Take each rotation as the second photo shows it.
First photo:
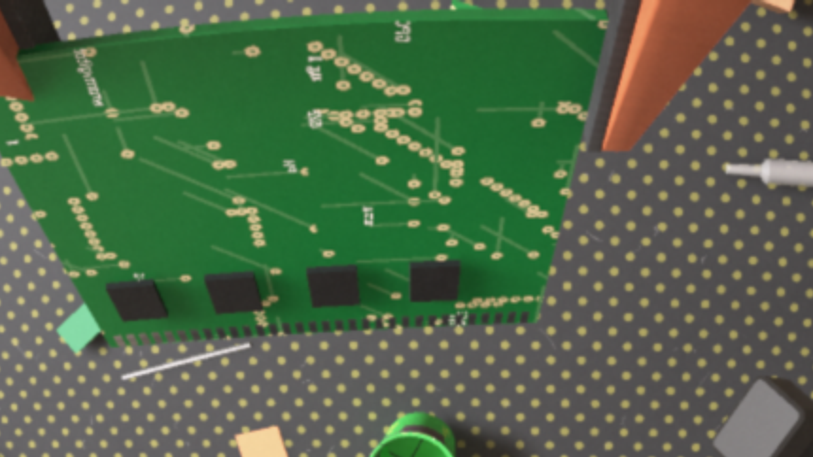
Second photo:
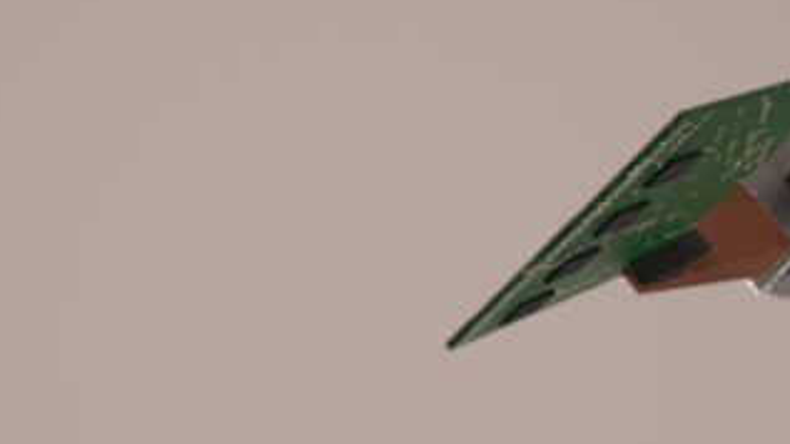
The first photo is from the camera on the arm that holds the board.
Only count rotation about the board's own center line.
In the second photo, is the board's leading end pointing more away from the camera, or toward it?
Toward
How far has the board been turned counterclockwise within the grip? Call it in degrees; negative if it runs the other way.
-5
